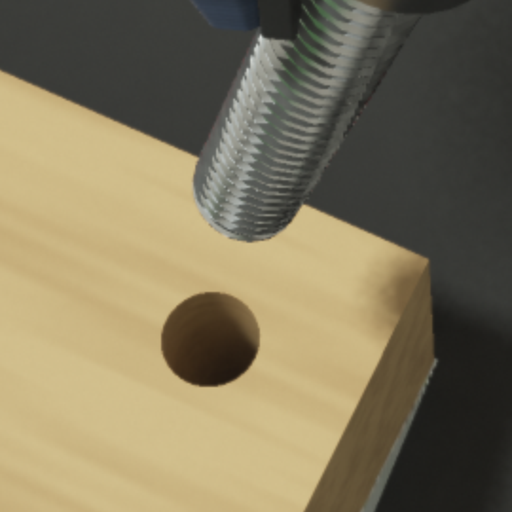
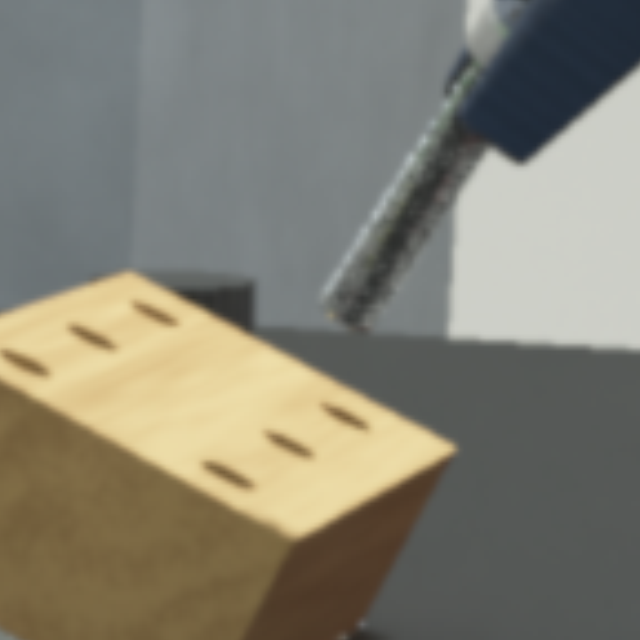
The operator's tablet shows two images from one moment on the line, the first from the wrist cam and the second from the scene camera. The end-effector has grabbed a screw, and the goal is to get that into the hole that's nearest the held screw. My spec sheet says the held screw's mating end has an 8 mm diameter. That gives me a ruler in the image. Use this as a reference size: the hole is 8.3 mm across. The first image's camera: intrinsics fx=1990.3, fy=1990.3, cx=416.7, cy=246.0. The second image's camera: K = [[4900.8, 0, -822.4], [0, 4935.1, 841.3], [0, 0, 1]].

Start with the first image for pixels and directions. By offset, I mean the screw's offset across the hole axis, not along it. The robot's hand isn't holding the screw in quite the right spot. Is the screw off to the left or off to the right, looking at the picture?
It's off to the right.
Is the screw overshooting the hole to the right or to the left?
right
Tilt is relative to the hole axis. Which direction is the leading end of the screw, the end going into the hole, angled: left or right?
left
